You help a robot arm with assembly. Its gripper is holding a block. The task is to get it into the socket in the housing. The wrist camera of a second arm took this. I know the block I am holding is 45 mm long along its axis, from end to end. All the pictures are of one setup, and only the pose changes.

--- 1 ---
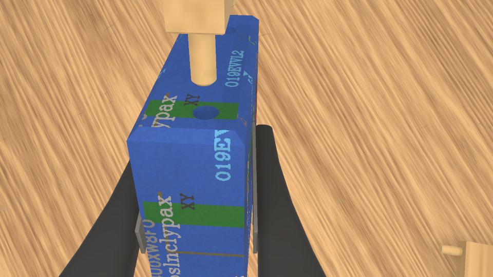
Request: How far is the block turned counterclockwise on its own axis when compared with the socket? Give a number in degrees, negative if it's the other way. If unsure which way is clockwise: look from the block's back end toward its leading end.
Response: 0
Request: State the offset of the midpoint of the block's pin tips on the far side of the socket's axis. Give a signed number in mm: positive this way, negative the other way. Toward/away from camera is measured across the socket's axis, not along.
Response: 0

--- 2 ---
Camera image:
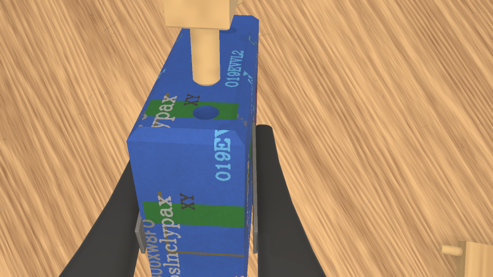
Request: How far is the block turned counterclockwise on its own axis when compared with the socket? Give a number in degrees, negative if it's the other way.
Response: -1
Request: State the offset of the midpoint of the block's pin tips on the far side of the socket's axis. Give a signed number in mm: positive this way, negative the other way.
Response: -5

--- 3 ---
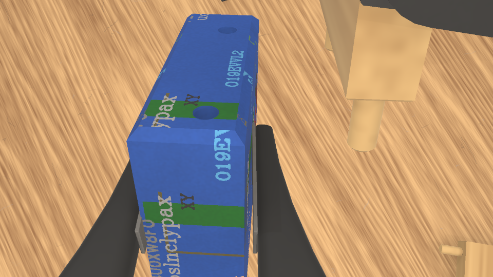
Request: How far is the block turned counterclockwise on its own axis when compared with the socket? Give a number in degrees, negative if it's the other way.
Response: 0
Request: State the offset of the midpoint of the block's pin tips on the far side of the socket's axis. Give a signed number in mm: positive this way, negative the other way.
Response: -12

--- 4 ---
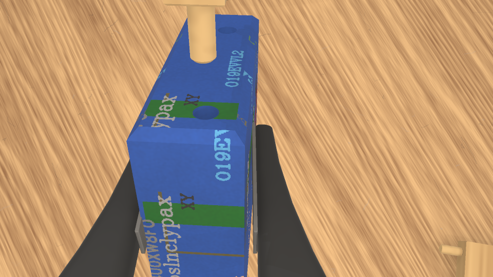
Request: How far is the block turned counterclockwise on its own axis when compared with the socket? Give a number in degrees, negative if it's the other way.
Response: 0
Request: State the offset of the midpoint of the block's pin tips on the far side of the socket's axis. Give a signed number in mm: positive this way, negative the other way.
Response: 0

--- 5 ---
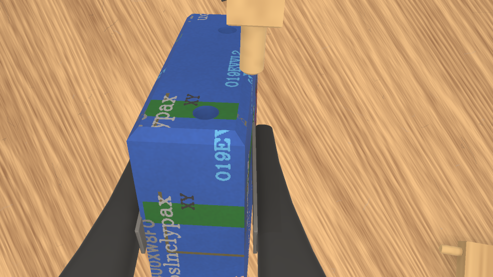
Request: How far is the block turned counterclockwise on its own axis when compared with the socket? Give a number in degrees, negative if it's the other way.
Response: 2
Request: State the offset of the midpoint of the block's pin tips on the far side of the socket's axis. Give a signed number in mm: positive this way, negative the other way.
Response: 5
